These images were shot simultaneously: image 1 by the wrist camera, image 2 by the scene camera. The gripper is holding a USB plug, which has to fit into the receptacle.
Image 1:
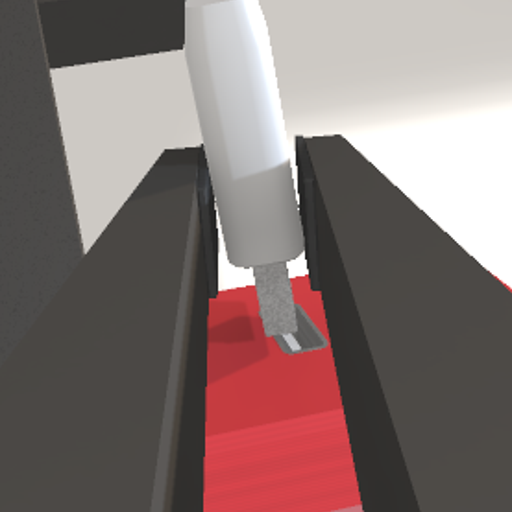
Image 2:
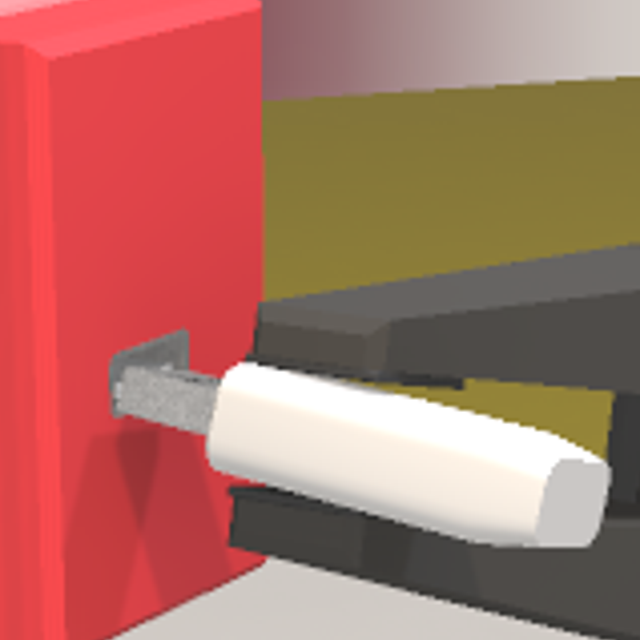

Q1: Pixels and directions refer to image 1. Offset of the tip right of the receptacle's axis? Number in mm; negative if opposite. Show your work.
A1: Tip at [279, 314], receptacle at [291, 327]
Gap along the axis ≈ 1.4 mm
Pushed straight in, it lands at [280, 322]
Its miss has a component of 11.4 px left
Scale that way ≈ 7.05 px/mm
Offset = 11.4 / 7.05 = 1.6 mm
=> -1.6
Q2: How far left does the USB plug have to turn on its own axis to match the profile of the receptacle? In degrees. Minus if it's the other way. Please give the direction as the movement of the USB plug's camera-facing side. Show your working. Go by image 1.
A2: Across its tip, its midline runs from [264, 316] to [295, 311]
Matched to the receptacle, that would run from [264, 318] to [294, 309]
So it's rolled about 15° left
=> -15
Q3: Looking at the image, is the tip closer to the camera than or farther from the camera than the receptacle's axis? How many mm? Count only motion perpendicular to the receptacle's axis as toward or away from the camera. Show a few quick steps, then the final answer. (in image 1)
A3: Image 1: tip at [279, 314], receptacle at [291, 327]
Image 2: tip at [151, 390], receptacle at [150, 372]
Let g be the gap along the axis, d the offset away from image 1's camera, and s the offset to the right in image 1
s ≈ -1.6 mm
In image 1 it looks 2.0 mm out along the axis: 0.87 g + 0.49 d = 2.0
In image 2 it looks 0.3 mm out along the axis: 0.84 g - 0.55 d - 0.01 s = 0.3
Solving: g = 1.4 mm, d = 1.6 mm
=> Farther, 1.6 mm
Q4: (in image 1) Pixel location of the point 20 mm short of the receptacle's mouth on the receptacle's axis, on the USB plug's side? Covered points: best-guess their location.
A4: [282, 197]
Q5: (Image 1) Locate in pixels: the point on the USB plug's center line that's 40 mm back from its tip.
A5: [228, 45]
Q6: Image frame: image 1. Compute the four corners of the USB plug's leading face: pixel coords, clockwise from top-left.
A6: [262, 296], [292, 291], [298, 333], [265, 338]
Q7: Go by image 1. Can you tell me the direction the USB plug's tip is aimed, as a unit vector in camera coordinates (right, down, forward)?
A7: [0.21, 0.91, 0.36]
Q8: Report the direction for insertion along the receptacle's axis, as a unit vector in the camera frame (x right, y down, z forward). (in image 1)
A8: [0.11, 0.93, 0.35]
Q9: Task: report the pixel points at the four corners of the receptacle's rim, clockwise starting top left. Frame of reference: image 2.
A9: [112, 360], [185, 333], [186, 384], [113, 413]
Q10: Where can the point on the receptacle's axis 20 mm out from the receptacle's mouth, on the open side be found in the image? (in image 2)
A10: [323, 398]
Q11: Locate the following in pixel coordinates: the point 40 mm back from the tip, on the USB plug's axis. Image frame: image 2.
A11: [508, 486]
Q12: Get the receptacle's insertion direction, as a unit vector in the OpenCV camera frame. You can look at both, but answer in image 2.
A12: [-0.86, -0.14, 0.49]
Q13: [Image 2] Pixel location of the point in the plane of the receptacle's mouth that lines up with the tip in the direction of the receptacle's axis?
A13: [139, 388]
